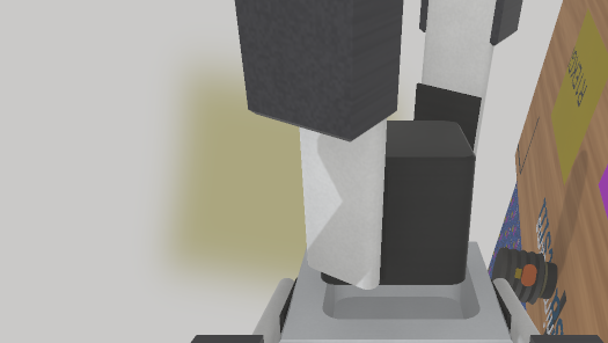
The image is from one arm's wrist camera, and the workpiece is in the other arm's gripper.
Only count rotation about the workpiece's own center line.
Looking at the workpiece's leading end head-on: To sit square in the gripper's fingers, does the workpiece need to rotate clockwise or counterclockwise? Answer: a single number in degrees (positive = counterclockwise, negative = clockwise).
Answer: 30

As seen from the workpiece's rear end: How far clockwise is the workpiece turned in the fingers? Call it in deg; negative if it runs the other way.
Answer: -30

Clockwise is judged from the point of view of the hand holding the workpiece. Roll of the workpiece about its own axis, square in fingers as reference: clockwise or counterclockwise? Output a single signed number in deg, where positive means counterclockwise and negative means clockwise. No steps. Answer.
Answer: 30

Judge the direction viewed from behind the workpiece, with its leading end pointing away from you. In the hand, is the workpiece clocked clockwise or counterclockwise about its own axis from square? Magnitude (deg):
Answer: counterclockwise, 30°
